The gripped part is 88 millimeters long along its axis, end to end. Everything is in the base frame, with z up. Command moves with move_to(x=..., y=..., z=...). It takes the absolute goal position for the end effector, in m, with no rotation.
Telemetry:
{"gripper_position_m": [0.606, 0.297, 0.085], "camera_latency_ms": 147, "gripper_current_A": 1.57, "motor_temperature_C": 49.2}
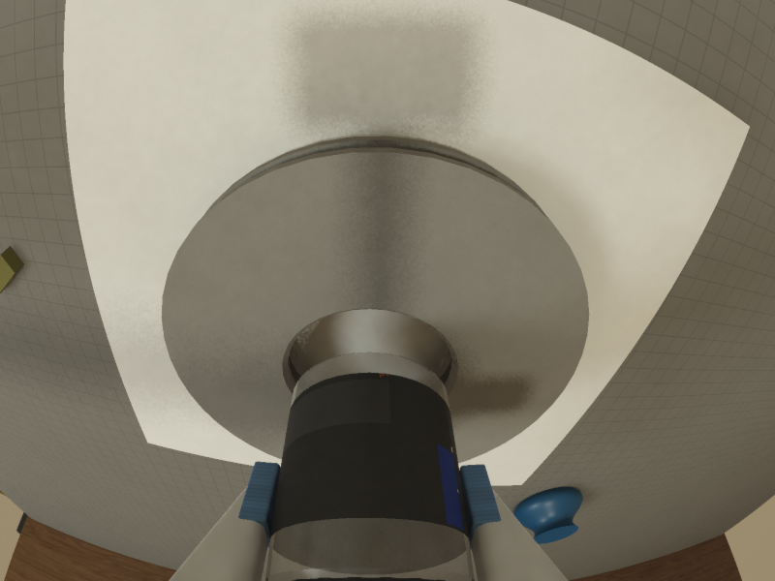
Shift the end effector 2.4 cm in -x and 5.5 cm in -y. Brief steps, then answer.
Now at [0.606, 0.297, 0.085]
Move by [-0.024, -0.055, 0.000]
x: 0.606 - 0.024 = 0.582
y: 0.297 - 0.055 = 0.242
z: 0.085 + 0.000 = 0.085
=> move_to(x=0.582, y=0.242, z=0.085)
